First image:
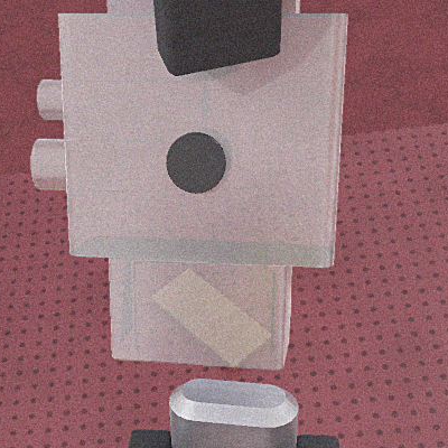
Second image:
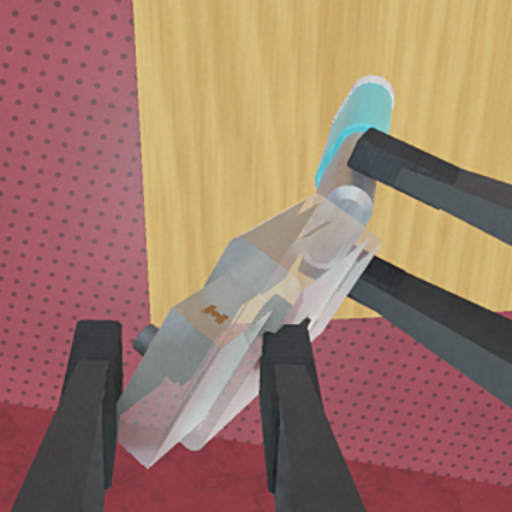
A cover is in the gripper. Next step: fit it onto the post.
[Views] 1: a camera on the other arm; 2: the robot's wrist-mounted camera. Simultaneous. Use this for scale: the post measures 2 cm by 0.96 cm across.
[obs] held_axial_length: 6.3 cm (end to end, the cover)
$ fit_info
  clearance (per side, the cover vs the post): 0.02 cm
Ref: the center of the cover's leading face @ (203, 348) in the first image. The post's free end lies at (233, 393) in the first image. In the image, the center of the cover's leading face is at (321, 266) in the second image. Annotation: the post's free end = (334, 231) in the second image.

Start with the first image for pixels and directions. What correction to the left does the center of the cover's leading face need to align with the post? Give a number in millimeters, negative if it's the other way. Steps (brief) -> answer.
Leading end at (203, 348), post at (233, 393)
Gap along the axis ≈ 8.4 mm
Pushed straight on, it lands at (204, 392)
Its miss has a component of 28.8 px to the left
Scale that way ≈ 6.55 px/mm
Offset = 28.8 / 6.55 = 4.4 mm
So: -4.4
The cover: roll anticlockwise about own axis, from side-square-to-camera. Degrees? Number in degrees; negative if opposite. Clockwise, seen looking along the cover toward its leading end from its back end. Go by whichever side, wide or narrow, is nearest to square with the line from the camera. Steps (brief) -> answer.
Across its leading end, its midline runs from (122, 343) to (286, 353)
Square to the camera, that would run from (120, 347) to (286, 348)
So it's rolled about 9° clockwise
So: -9
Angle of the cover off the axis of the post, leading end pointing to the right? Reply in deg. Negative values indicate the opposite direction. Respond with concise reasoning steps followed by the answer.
Leading end at (203, 348)
30 mm back along its center line: (204, 140)
If it were straight, that would be at (198, 157)
The difference has a component of 4.9 px to the right
At about 7.65 px/mm, that's 4.9 / 7.65 = 0.6 mm
Its back end leans asin(0.6 / 30) = 1° that way, so its leading end points to the left
So: -1
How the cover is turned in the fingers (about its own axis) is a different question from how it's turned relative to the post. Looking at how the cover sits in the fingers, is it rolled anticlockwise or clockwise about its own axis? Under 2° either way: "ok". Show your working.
Across its leading end, its midline runs from (122, 343) to (286, 353)
Square in the fingers, that would run from (122, 357) to (279, 339)
So it's rolled about 29° clockwise
So: clockwise
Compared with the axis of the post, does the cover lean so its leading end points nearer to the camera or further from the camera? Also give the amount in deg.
16° nearer
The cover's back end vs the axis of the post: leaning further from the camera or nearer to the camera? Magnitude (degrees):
16° further
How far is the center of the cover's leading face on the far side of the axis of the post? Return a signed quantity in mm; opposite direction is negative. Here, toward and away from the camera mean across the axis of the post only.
0.2
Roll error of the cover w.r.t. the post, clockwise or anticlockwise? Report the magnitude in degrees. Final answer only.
0°
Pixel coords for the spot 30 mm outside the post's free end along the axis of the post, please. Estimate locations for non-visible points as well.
(233, 217)
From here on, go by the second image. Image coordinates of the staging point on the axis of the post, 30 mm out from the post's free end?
(319, 297)
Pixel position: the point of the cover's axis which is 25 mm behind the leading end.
(270, 306)
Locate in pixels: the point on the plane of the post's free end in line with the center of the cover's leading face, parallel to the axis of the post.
(326, 249)
